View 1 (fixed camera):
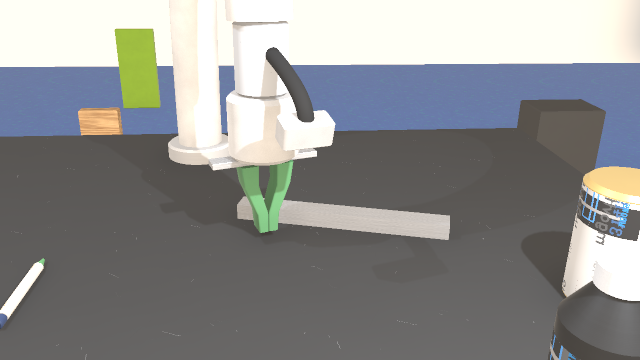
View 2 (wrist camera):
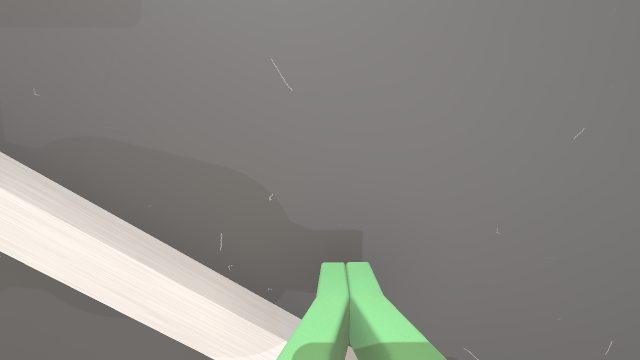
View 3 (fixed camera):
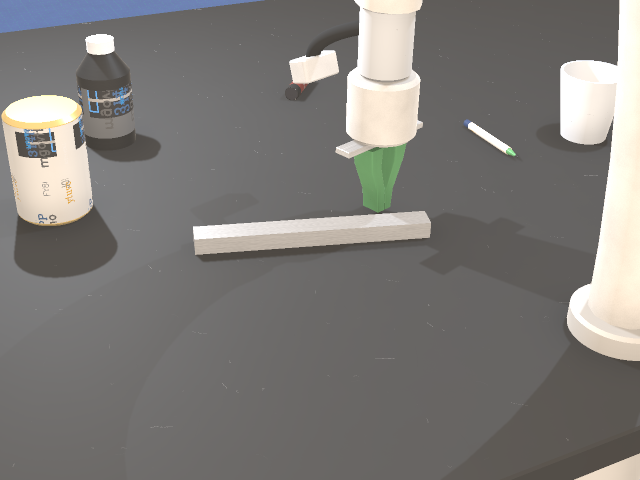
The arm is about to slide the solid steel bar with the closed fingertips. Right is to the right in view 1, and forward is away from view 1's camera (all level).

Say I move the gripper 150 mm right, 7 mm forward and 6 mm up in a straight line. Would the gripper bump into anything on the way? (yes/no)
yes
